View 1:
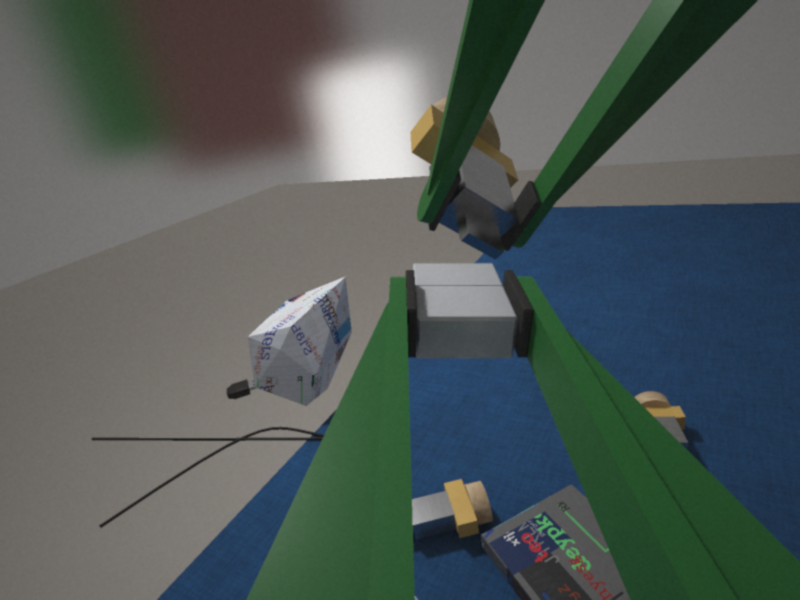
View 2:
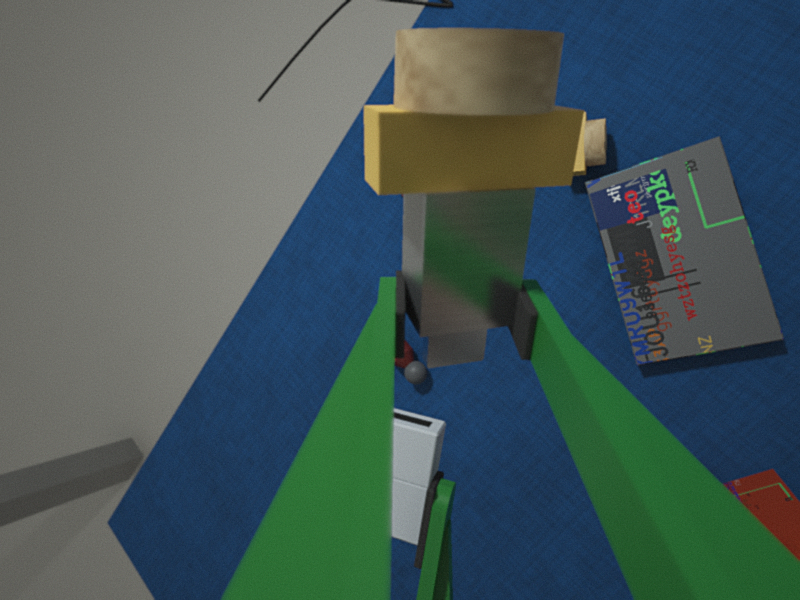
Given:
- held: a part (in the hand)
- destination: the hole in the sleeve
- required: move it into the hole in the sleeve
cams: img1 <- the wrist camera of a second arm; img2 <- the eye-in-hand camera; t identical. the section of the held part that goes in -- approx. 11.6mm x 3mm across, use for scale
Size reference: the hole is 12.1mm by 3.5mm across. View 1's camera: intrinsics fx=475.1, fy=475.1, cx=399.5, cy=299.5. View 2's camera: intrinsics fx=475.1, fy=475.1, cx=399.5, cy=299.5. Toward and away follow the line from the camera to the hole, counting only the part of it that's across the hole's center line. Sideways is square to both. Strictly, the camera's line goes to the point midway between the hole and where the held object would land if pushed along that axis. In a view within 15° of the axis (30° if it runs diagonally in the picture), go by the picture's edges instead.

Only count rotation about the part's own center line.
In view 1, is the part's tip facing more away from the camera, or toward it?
Toward
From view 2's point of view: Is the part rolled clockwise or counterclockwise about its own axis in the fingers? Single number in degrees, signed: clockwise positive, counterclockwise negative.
-15
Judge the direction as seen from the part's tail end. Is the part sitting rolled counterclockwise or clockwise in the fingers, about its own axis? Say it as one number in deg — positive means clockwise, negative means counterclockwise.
-15
